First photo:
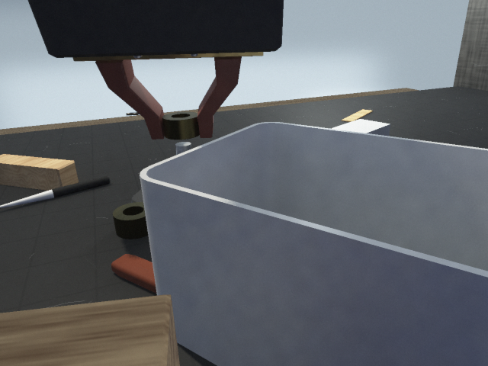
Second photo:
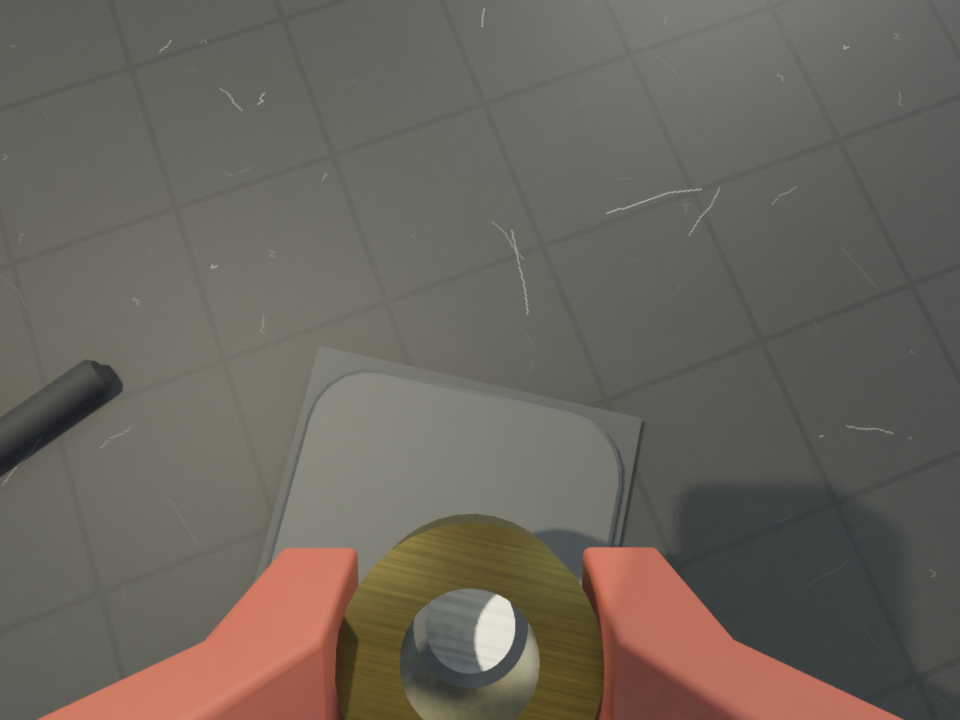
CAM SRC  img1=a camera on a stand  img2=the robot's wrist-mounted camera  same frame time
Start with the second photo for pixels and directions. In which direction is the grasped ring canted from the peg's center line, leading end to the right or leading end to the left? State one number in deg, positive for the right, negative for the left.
0.5
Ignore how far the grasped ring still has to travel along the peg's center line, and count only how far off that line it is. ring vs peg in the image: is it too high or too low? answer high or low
high
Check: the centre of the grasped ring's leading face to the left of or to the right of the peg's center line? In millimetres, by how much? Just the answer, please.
0.0 mm
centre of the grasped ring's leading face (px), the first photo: x=182, y=134
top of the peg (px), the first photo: x=183, y=143
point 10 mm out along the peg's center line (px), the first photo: x=181, y=130
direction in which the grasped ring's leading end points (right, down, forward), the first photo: [0.04, 0.92, 0.39]
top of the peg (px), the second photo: x=470, y=625
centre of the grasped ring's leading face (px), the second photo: x=470, y=626
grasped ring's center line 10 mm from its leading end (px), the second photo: x=470, y=649
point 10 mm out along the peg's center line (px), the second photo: x=470, y=646
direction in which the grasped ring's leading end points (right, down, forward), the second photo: [-0.01, 0.17, 0.99]
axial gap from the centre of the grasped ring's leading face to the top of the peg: 6.7 mm
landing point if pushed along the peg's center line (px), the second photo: x=470, y=614
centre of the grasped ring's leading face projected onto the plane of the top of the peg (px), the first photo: x=183, y=143
